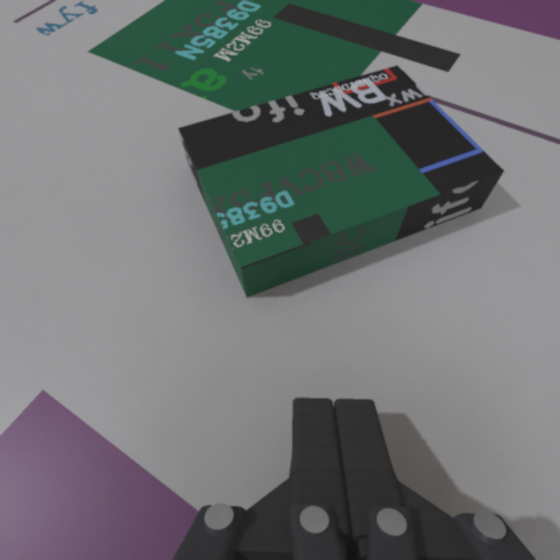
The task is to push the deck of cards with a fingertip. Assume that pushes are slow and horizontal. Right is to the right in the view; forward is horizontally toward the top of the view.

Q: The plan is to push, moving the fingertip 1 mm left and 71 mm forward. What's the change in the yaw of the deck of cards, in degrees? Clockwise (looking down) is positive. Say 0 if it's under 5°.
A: 20

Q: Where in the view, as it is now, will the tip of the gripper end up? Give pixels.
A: (313, 200)

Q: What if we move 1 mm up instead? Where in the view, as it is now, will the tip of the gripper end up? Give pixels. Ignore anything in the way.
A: (332, 424)

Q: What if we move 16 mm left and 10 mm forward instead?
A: (266, 384)
